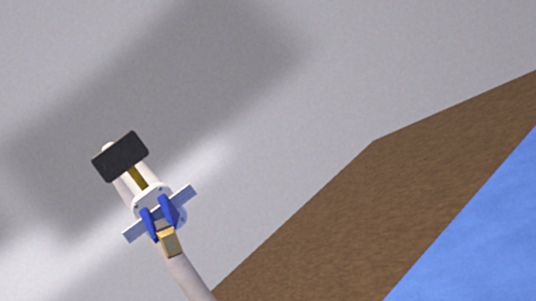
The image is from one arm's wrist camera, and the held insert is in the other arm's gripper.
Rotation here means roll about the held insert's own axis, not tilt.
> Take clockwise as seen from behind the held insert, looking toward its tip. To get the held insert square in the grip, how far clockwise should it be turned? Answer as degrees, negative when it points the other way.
14.7
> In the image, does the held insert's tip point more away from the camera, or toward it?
toward
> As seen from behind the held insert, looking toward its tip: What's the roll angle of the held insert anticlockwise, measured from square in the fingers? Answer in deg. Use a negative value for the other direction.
14.7
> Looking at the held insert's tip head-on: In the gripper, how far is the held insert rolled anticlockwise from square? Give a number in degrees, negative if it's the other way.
-14.7
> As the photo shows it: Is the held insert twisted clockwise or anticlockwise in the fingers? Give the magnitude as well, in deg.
clockwise, 14.7°
